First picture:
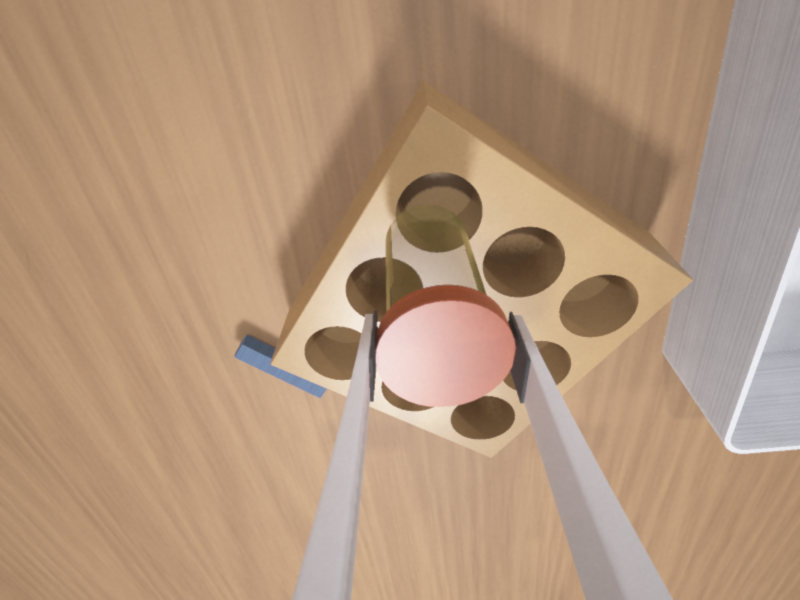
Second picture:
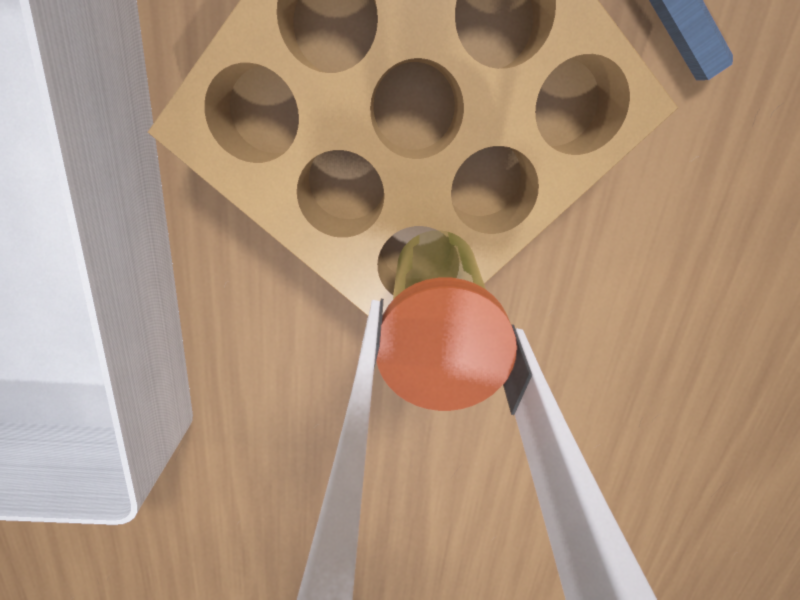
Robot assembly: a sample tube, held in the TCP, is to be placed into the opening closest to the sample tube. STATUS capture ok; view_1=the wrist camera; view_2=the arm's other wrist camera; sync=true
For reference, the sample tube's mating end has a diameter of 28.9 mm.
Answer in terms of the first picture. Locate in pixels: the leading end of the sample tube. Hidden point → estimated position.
(425, 241)
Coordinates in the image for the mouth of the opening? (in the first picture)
(439, 214)
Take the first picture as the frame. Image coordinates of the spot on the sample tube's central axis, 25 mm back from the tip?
(432, 278)
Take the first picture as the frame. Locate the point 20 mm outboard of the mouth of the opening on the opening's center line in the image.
(442, 239)
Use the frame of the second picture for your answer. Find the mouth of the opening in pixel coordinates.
(418, 266)
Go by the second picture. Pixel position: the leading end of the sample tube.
(436, 267)
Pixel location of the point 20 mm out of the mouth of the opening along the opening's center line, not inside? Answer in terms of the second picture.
(420, 285)
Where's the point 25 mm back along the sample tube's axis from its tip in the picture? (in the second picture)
(439, 294)
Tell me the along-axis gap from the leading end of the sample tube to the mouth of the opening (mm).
12
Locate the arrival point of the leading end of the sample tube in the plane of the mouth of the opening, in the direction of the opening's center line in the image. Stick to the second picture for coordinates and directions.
(433, 257)
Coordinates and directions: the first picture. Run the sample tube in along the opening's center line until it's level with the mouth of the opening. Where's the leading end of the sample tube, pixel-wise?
(424, 226)
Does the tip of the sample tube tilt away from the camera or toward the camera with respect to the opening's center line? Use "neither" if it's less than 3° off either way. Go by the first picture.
neither
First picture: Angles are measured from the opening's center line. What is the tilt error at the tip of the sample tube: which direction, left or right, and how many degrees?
Left, 3°
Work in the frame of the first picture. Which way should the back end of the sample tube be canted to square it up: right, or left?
It should be canted left.
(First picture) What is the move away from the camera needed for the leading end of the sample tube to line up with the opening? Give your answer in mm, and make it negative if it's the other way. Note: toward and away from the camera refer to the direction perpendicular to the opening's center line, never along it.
-4
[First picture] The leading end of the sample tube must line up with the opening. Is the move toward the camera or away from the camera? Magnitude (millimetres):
4 mm toward
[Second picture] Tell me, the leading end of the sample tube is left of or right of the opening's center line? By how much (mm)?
7 mm right
